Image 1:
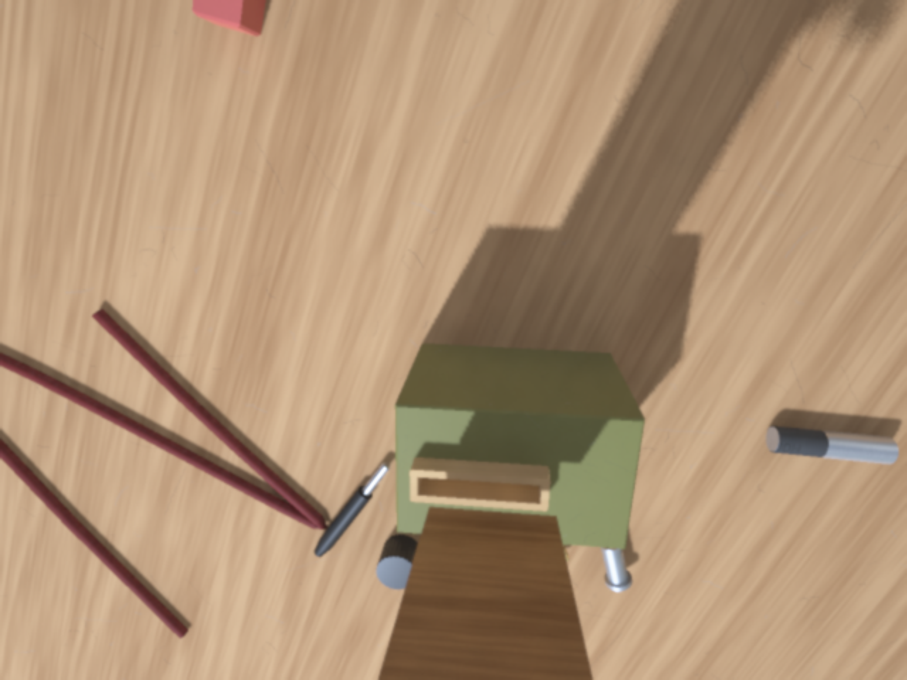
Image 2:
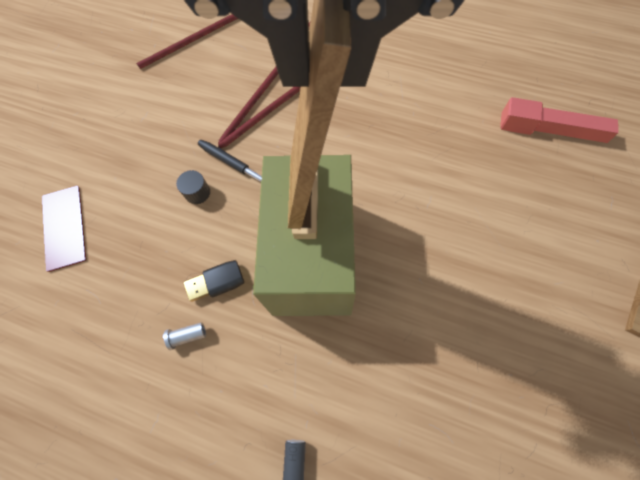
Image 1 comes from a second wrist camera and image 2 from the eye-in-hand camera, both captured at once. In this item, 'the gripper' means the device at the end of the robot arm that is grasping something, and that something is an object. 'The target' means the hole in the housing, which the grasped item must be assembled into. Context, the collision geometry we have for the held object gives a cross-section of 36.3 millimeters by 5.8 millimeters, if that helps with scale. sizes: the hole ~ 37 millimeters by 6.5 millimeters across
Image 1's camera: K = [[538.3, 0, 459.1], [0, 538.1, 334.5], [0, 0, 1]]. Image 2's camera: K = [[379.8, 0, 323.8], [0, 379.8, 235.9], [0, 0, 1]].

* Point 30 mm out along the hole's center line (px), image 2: (299, 158)
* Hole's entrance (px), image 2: (305, 193)
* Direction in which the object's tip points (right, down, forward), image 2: [-0.16, 0.37, 0.91]
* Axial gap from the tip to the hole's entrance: 9 mm
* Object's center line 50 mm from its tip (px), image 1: (487, 641)
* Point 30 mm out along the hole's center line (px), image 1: (473, 562)
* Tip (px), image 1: (491, 520)
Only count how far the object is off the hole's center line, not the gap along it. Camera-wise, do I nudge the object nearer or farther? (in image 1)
nearer
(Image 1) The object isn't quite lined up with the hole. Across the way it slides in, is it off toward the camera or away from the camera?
away
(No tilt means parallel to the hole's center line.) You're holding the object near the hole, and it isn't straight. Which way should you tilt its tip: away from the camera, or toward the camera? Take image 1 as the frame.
toward
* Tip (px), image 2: (295, 192)
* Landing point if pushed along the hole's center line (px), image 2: (297, 201)
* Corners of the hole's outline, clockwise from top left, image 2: (299, 160), (312, 160), (311, 228), (297, 228)
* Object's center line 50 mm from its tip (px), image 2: (309, 121)
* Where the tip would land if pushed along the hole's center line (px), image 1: (492, 501)
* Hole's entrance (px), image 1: (478, 490)
